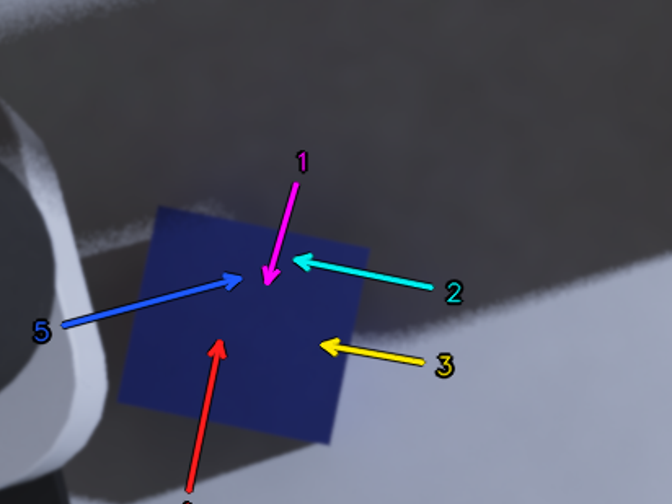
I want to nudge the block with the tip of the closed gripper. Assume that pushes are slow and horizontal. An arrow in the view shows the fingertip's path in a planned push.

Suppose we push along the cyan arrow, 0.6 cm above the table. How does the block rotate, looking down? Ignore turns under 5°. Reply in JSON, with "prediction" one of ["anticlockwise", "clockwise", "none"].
{"prediction": "anticlockwise"}
